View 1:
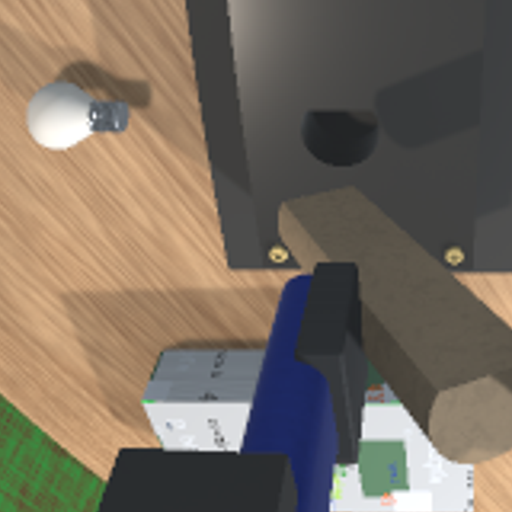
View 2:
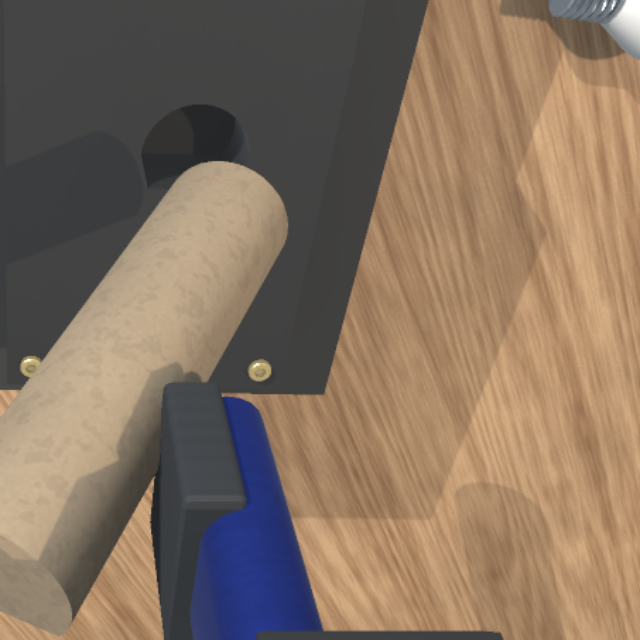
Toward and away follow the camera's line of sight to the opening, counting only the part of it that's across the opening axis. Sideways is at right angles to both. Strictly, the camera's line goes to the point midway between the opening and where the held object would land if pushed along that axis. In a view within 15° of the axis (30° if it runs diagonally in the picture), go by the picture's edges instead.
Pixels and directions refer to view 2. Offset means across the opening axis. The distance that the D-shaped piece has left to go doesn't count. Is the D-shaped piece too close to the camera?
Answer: Yes.
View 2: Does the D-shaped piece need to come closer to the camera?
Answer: No.
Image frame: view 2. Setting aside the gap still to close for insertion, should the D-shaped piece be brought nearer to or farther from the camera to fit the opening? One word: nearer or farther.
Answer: farther
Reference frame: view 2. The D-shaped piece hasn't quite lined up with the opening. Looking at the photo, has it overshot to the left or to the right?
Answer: It has overshot to the right.
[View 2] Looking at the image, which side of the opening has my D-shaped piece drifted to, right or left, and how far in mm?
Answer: Right, 2.0 mm
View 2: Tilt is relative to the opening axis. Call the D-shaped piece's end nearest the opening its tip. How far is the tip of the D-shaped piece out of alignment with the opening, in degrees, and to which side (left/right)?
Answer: 28.3 degrees, right
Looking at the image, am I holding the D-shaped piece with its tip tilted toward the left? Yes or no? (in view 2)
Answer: No
